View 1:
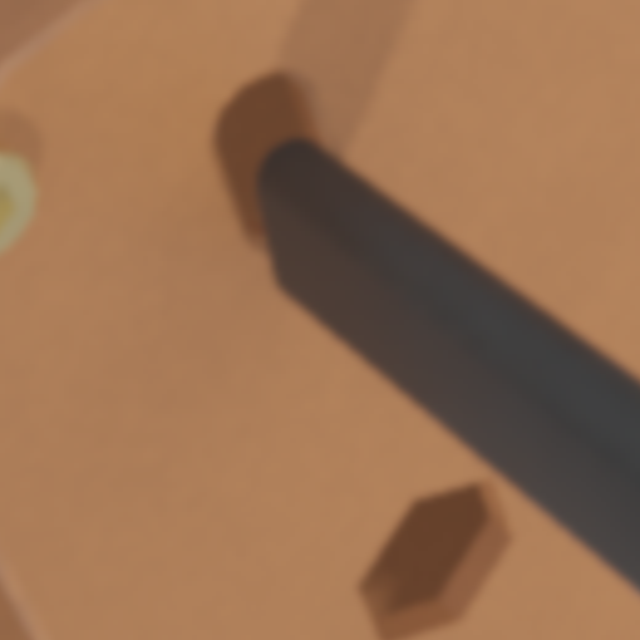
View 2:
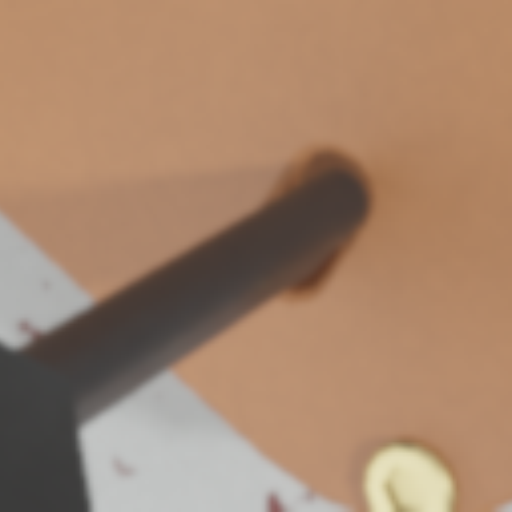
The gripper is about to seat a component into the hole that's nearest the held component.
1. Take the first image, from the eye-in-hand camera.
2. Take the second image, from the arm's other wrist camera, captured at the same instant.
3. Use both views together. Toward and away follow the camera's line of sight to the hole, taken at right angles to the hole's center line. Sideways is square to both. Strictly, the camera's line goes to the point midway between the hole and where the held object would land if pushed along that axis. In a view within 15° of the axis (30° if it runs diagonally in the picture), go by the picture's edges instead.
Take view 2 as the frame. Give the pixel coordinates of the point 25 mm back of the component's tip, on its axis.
(110,351)

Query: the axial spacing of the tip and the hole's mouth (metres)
0.003 m

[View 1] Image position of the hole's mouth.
(280,162)

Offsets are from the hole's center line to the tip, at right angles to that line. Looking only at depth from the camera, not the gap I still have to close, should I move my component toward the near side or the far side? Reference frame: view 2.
Toward the far side.

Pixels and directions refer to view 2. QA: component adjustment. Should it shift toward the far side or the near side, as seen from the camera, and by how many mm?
Far side, 2 mm

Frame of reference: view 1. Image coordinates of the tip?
(300,217)

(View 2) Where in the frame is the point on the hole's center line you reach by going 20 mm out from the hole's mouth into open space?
(168,279)

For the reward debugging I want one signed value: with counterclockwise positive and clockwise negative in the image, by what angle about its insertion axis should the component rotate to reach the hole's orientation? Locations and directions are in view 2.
11°

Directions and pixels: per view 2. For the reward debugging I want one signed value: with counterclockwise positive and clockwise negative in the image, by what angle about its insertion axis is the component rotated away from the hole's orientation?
-11°

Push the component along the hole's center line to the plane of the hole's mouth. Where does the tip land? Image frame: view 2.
(330,217)

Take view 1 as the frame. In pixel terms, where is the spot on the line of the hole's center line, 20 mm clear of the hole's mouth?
(520,361)

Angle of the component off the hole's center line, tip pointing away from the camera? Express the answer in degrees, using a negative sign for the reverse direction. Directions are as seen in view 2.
-5

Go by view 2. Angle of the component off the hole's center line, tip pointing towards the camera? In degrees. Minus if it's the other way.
5

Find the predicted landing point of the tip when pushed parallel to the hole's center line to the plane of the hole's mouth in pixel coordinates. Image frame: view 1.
(271,193)

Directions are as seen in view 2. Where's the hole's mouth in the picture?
(307,223)

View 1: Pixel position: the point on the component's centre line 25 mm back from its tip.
(589,445)

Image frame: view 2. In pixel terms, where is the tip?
(314,224)

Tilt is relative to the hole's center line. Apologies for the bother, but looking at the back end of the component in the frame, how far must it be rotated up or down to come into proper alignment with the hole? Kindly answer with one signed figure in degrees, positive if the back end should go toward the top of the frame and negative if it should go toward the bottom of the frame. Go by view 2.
+4°

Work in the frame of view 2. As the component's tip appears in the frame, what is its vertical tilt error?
Tip tilted up
